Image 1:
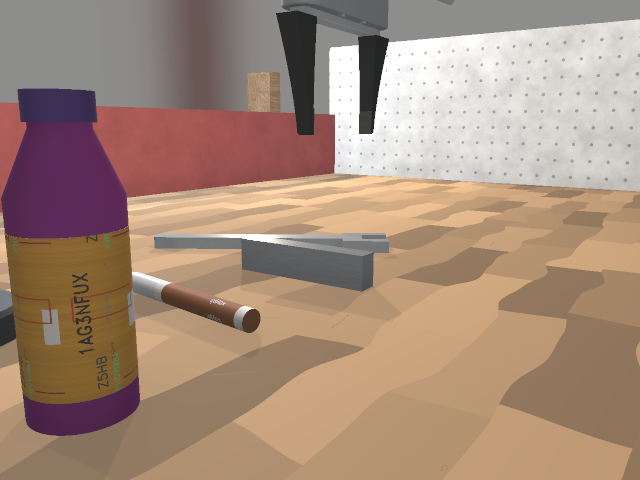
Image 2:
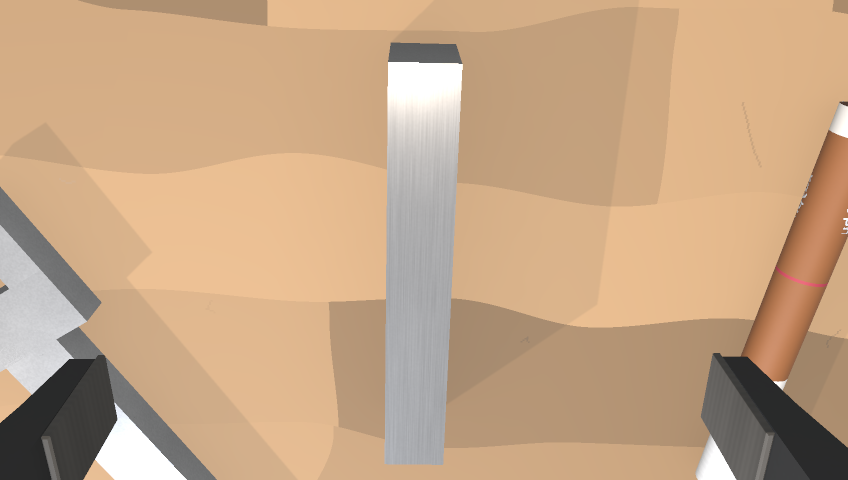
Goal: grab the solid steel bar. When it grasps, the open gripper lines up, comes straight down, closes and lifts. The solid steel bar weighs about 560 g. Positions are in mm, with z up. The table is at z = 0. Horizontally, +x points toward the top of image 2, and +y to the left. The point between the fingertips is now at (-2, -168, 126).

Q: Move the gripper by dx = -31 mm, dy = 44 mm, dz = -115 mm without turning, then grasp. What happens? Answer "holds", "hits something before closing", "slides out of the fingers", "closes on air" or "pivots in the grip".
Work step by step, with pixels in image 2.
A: Open fingertips: (119, 254) and (416, 254)
Their height above the table: 10 mm
Way in: a finger hits the solid steel bar at (420, 264).
Answer: hits something before closing

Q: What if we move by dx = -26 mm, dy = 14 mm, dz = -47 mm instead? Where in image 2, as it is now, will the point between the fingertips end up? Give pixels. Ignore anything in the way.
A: (351, 362)

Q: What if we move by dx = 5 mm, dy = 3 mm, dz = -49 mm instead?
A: (395, 230)

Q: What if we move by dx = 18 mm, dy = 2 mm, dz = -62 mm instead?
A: (399, 154)

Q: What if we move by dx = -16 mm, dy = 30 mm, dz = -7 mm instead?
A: (235, 440)

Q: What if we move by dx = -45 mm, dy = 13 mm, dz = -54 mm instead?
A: (358, 410)

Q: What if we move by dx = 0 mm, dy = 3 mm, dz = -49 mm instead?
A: (397, 252)
